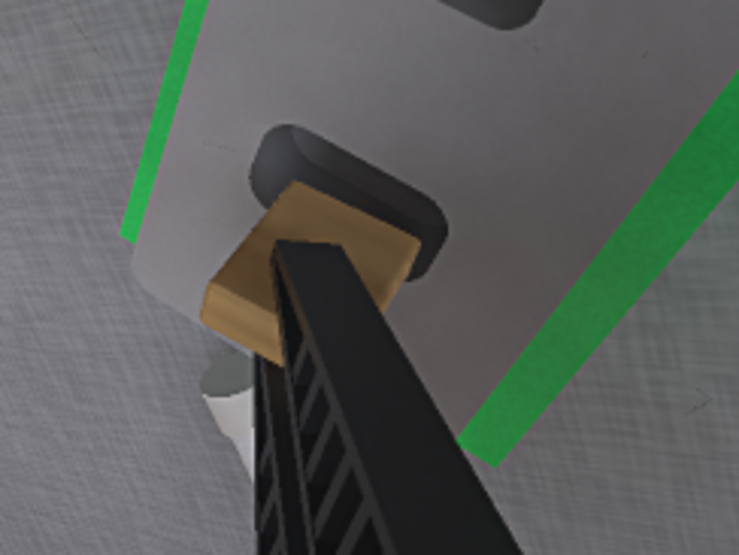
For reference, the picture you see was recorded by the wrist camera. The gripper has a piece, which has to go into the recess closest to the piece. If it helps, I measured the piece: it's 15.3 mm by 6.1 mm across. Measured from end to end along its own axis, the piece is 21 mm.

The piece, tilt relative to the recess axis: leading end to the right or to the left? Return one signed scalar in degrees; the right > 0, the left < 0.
-0.6

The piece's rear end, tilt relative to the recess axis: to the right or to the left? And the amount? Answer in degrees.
0.6° right

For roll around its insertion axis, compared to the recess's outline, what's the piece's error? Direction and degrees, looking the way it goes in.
Counterclockwise 5.0°

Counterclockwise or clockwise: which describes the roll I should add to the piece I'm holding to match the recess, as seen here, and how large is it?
Clockwise, 5.0°.

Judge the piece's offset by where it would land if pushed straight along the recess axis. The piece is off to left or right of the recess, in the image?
Right

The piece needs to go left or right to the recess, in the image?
Left

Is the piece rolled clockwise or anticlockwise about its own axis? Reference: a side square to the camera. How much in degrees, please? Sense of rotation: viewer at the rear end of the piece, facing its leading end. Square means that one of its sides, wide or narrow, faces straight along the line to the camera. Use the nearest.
11.6° anticlockwise

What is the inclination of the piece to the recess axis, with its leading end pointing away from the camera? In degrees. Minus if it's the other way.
0.4

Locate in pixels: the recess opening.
(343,203)

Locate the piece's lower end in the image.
(350,225)

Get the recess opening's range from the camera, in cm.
12.8 cm
